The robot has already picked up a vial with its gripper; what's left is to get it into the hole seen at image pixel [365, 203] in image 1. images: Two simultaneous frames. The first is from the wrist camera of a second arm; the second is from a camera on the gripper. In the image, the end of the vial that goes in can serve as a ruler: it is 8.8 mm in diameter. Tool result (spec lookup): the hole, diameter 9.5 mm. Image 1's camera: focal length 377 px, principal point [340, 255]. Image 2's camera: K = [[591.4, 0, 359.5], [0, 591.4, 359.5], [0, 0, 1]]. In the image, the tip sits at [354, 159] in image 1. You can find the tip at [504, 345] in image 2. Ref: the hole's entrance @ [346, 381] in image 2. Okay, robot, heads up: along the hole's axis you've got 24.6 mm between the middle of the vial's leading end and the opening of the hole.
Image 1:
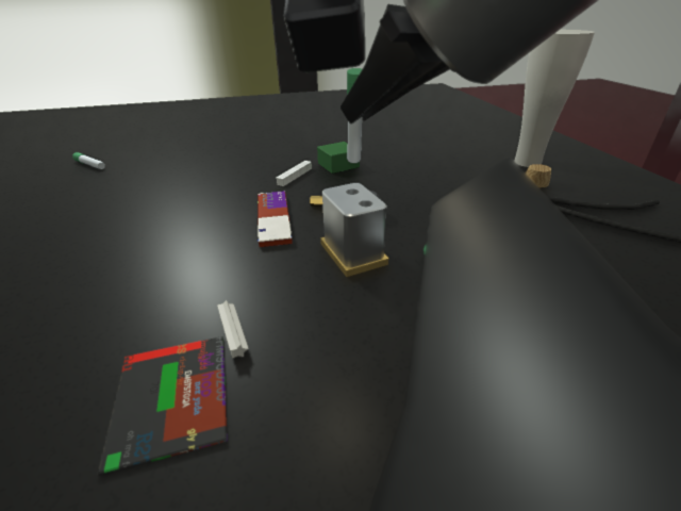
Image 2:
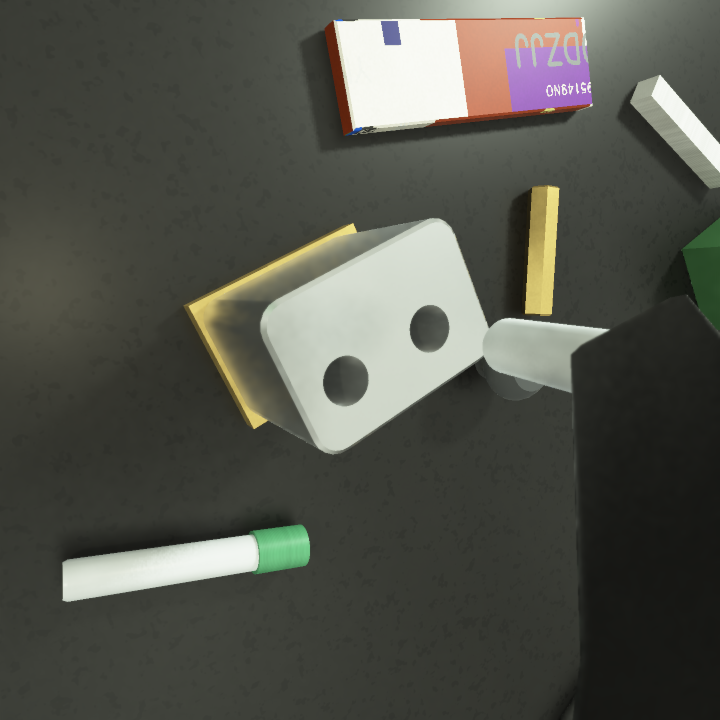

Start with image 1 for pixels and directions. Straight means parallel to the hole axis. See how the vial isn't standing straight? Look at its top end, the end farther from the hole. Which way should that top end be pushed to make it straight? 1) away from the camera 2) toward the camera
1
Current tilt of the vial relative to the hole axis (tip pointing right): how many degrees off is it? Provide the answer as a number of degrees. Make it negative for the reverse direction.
-1
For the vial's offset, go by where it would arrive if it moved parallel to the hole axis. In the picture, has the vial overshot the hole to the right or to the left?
It has overshot to the left.
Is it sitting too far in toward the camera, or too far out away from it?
Too far out away from it
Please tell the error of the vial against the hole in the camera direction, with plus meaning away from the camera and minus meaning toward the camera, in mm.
+16 mm
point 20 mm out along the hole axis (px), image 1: [366, 175]
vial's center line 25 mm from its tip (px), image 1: [354, 124]
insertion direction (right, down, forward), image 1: [0.02, 0.82, 0.57]
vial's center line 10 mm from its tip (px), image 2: [541, 352]
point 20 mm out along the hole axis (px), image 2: [404, 397]
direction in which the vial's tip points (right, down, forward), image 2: [-0.30, -0.13, 0.94]
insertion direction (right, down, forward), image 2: [-0.47, -0.10, 0.88]
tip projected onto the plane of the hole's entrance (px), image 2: [418, 335]
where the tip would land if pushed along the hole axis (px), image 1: [354, 193]
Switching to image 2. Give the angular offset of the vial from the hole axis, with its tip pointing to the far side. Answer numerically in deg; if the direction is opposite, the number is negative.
+10
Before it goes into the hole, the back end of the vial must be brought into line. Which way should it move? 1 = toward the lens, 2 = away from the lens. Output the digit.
2
